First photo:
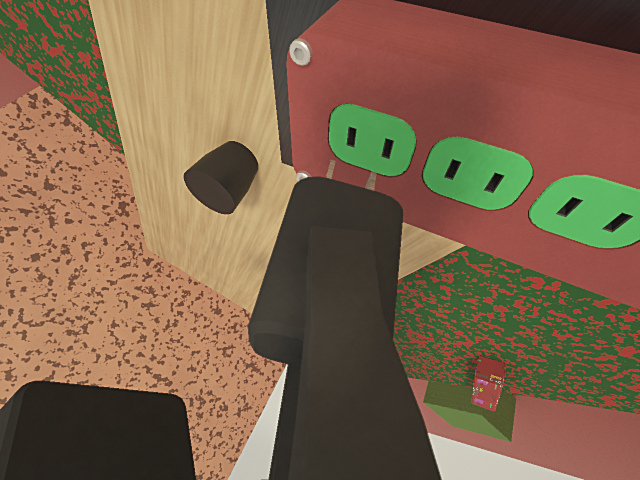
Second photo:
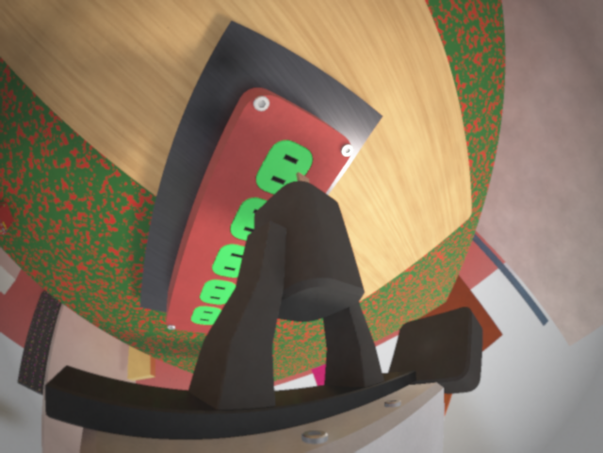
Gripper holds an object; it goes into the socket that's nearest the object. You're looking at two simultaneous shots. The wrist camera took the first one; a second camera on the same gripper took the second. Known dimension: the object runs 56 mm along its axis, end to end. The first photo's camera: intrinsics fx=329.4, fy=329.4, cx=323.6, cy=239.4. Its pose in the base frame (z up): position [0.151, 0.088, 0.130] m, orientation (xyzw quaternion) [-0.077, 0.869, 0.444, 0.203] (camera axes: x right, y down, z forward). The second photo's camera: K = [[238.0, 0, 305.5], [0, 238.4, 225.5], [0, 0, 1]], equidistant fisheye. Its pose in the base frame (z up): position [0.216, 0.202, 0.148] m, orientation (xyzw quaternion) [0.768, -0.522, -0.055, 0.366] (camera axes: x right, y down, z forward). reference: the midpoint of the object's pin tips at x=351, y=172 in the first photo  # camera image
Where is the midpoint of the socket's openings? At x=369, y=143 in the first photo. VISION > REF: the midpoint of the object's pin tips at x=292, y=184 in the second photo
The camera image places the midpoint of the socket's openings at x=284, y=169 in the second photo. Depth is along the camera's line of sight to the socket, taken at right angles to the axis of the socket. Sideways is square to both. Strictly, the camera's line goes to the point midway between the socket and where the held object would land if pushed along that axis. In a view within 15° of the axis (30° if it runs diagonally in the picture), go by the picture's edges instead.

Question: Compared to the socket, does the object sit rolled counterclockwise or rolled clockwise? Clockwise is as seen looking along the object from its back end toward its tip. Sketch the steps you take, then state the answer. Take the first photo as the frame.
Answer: Across its tip, its midline runs from x=329, y=166 to x=373, y=178
Matched to the socket, that would run from x=328, y=168 to x=374, y=175
So it's rolled about 9° clockwise
Answer: clockwise
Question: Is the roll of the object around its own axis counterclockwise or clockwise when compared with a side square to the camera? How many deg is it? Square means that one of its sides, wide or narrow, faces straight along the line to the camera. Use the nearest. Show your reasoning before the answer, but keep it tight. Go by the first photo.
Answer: Across its tip, its midline runs from x=329, y=166 to x=373, y=178
Square to the camera, that would run from x=328, y=167 to x=374, y=176
So it's rolled about 6° clockwise
Answer: 6° clockwise
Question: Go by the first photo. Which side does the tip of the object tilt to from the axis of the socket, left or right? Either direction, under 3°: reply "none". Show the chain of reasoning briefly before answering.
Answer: Tip at x=351, y=172
20 mm back along its center line: x=340, y=224
If it were straight, that would be at x=323, y=218
The difference has a component of 17.5 px right
At about 3.65 px/mm, that's 17.5 / 3.65 = 4.8 mm
Its back end leans asin(4.8 / 20) = 14° that way, so its tip points left
Answer: left
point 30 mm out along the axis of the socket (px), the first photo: x=332, y=205
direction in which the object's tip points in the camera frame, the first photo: [0.19, -0.82, 0.53]
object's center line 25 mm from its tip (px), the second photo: x=299, y=228
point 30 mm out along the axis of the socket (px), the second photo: x=301, y=202
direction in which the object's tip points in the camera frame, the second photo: [-0.14, -0.77, 0.62]
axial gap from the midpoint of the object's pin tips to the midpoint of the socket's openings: 15.3 mm
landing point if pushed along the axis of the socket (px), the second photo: x=284, y=169
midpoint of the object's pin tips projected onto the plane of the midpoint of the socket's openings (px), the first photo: x=369, y=142
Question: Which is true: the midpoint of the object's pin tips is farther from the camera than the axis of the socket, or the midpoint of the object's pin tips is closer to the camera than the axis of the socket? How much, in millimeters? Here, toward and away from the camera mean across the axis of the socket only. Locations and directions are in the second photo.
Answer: 0.0 mm
